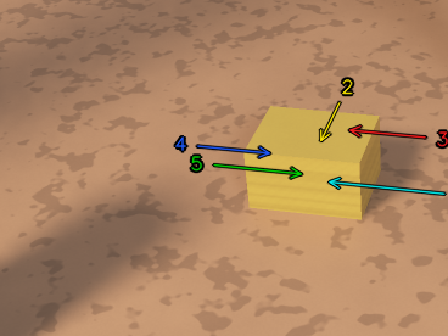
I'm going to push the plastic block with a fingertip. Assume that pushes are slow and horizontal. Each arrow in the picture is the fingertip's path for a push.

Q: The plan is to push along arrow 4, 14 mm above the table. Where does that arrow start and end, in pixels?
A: From (197, 146) to (269, 153)

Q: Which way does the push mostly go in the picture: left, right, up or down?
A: right

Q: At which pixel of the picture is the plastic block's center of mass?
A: (314, 161)

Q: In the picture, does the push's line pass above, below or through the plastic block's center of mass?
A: Through it

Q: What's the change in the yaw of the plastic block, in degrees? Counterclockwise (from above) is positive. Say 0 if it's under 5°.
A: 0
